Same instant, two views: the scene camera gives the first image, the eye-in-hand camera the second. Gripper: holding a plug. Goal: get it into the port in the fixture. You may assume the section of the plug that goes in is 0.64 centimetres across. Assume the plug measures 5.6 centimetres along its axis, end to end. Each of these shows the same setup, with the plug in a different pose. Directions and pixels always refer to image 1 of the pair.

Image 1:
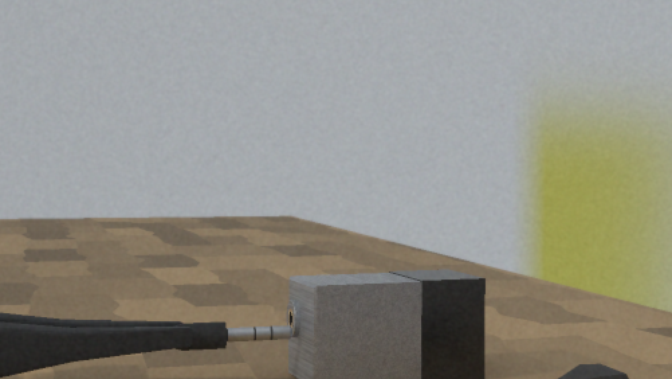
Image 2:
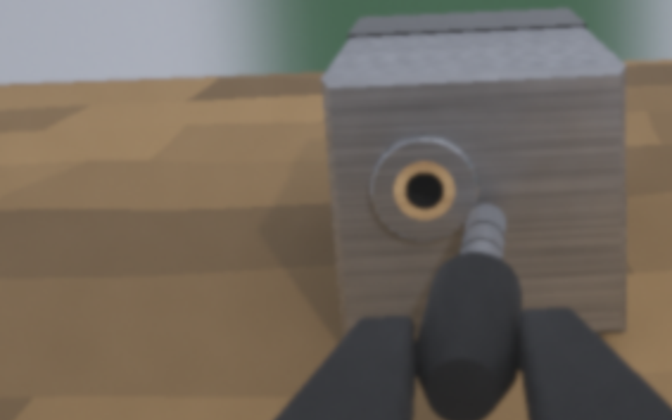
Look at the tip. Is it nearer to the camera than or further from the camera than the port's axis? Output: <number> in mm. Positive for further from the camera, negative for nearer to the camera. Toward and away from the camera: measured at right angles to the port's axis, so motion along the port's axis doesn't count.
-9
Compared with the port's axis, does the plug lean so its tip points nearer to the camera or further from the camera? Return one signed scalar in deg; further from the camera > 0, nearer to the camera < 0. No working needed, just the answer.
-5
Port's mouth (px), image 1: (290, 318)
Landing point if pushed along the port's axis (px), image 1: (295, 332)
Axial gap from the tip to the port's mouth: 2 mm

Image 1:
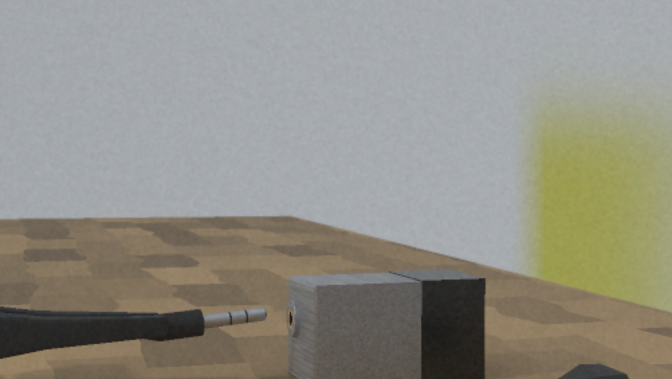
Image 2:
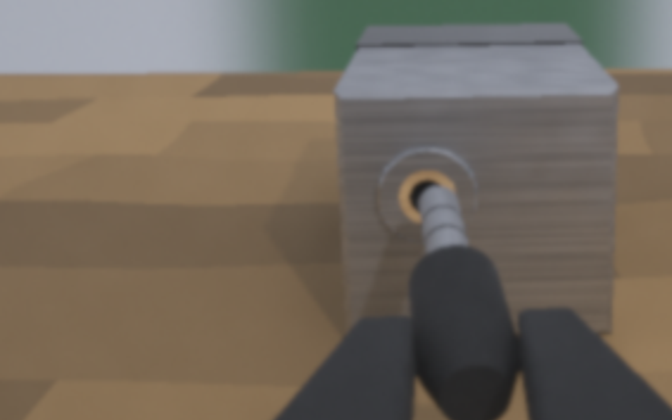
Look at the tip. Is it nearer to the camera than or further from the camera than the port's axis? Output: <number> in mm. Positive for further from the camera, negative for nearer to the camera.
-2
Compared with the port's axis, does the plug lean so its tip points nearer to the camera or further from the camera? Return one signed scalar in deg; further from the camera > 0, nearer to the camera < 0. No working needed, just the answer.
4
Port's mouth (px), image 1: (290, 318)
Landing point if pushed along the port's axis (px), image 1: (291, 312)
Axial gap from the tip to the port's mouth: 12 mm
